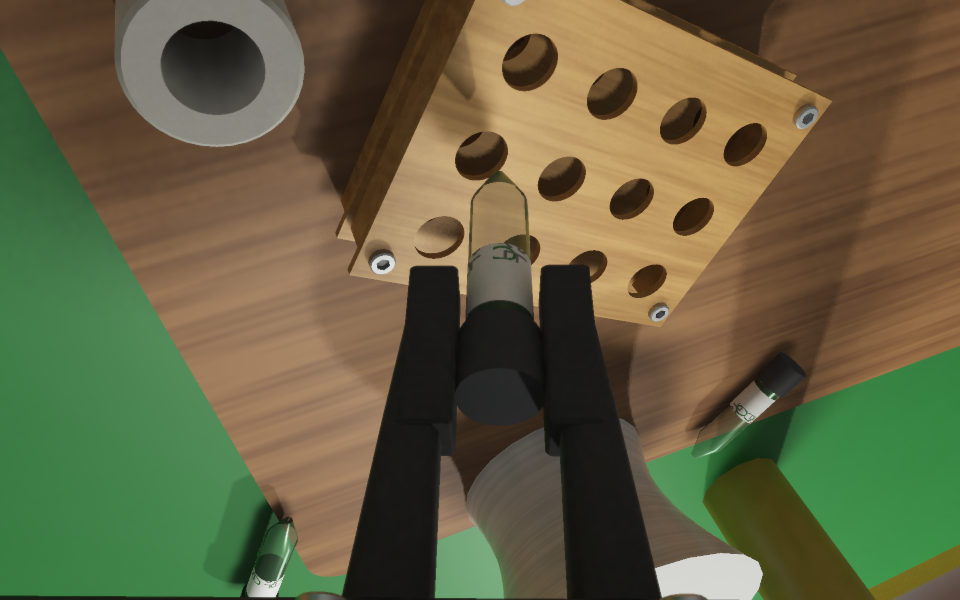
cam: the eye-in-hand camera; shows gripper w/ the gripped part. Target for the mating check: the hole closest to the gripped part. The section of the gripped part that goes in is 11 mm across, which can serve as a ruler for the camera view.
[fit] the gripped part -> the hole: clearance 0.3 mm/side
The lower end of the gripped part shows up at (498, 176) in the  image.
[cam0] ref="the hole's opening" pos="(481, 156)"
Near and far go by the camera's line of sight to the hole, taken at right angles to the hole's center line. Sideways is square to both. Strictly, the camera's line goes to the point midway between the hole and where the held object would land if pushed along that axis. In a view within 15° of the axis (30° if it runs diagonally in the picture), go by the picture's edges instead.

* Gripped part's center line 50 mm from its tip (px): (499, 363)
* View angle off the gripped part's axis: 34°
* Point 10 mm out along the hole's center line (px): (498, 182)
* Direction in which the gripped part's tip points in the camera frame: [0.02, -0.69, 0.72]
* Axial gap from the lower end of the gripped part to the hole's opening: 8 mm
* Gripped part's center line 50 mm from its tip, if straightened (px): (610, 349)
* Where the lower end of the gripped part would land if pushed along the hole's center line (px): (485, 156)
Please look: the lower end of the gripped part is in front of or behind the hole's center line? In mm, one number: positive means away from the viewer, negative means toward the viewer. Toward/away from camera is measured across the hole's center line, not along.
1
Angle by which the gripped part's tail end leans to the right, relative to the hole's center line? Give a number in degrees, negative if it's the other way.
-18
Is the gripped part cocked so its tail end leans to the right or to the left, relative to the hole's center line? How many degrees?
Left, 18°
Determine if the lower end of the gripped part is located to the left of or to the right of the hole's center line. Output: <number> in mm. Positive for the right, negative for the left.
1
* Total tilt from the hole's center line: 20°
